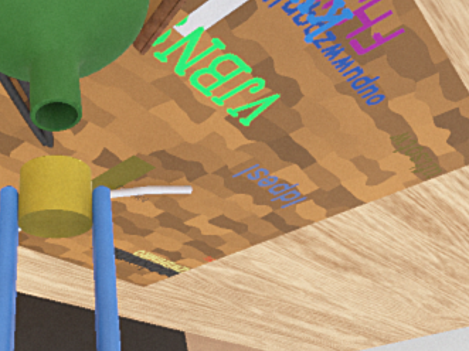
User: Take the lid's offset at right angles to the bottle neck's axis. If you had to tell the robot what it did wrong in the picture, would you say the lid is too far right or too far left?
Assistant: I'd say it's too far left.
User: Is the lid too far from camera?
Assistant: Yes
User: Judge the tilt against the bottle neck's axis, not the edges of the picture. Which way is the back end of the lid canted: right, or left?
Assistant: It's canted left.
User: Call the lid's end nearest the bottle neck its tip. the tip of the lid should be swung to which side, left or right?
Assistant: left
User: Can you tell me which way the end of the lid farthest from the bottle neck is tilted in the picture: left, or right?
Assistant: Left
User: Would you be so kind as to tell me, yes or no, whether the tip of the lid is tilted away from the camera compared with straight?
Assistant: No
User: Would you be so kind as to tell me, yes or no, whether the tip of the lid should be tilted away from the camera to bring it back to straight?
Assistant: Yes
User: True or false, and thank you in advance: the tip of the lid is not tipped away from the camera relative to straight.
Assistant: True
